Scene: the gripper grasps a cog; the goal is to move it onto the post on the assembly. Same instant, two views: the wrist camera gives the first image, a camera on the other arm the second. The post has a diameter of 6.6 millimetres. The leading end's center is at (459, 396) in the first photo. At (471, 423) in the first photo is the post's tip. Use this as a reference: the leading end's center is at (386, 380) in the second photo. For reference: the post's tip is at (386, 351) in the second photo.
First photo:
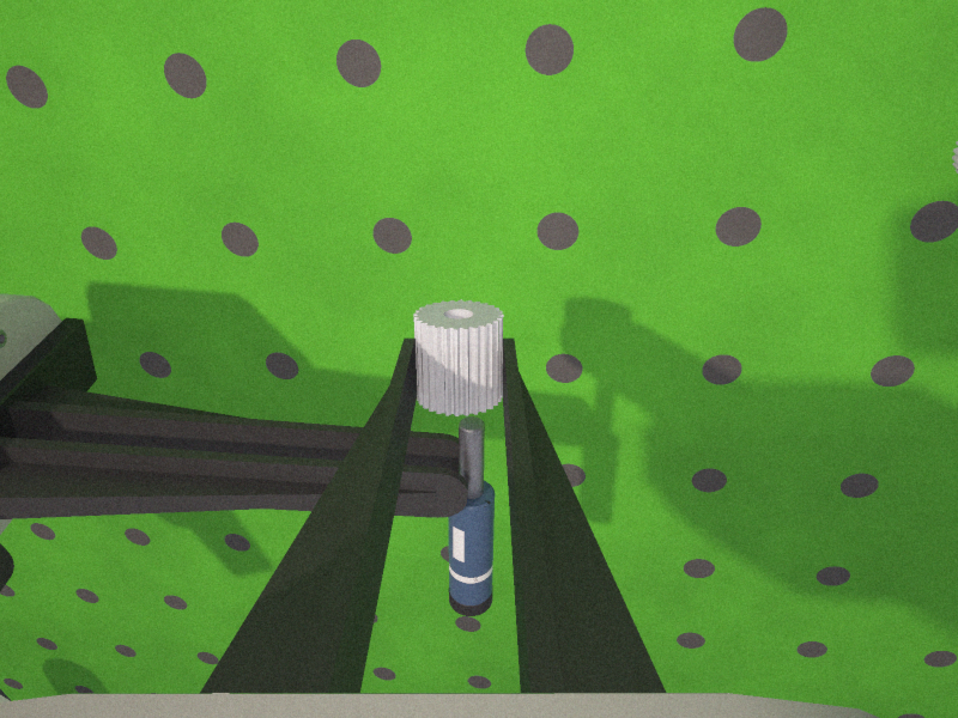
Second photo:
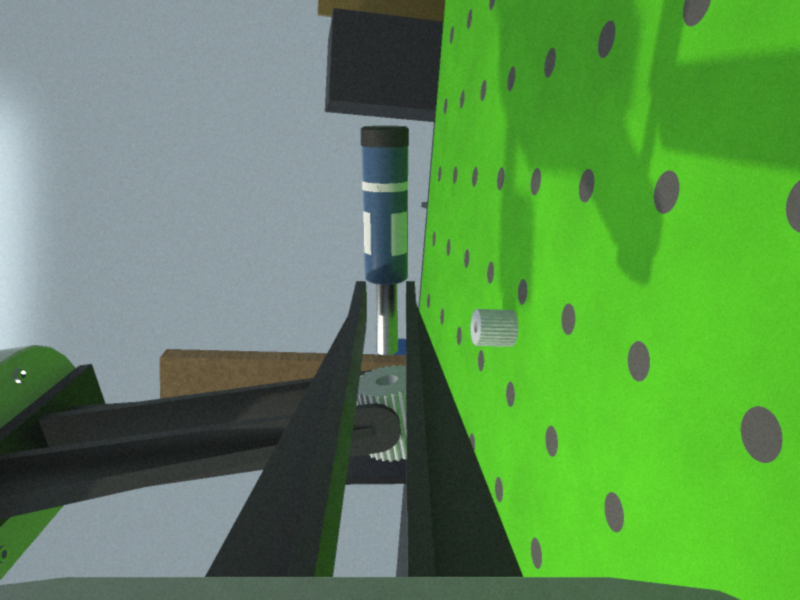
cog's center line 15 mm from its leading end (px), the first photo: (458, 339)
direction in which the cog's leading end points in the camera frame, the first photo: [0.00, 0.93, 0.38]
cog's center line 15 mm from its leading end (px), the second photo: (394, 424)
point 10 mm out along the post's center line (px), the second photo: (387, 381)
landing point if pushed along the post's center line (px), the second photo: (386, 355)
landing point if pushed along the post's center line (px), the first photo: (459, 423)

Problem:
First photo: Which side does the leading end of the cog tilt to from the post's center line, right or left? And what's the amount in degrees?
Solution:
0°

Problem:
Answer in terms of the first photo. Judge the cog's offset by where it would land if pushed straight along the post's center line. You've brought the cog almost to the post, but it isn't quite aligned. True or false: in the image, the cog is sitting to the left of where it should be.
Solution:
True

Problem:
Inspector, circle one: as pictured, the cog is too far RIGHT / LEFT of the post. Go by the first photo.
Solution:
Left

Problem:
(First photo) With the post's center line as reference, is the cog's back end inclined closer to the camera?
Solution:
no

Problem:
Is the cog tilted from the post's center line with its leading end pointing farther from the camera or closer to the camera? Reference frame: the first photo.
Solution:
closer
